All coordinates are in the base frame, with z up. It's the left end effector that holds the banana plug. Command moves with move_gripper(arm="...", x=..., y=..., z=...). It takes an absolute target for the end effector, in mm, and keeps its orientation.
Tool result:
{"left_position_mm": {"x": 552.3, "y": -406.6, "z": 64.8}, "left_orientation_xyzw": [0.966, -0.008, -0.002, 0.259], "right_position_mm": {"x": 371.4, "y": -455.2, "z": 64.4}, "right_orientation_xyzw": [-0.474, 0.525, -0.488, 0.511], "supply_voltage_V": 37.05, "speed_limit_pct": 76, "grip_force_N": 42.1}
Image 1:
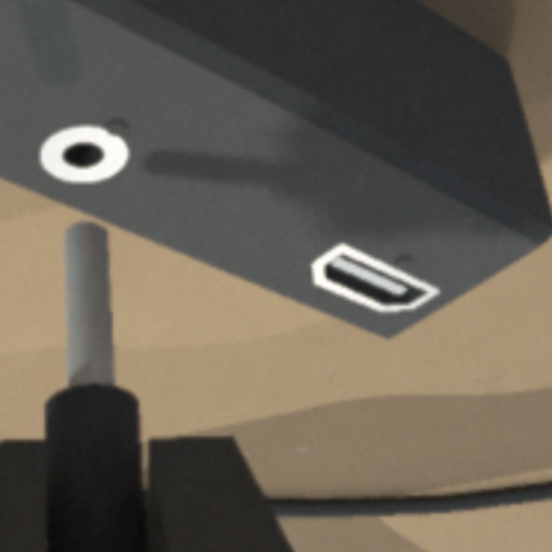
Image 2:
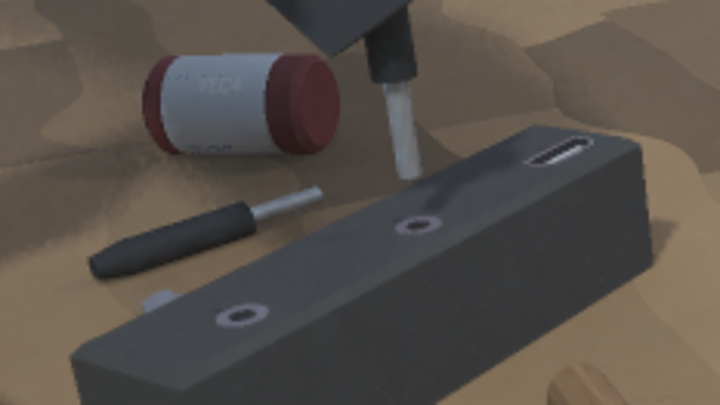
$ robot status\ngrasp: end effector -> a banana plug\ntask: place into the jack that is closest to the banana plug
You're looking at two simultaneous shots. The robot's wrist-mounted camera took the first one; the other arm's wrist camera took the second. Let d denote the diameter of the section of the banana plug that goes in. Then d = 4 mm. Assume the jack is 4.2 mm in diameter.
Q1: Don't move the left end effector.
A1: move_gripper(arm="left", x=552.3, y=-406.6, z=64.8)

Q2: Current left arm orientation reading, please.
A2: [0.966, -0.008, -0.002, 0.259]
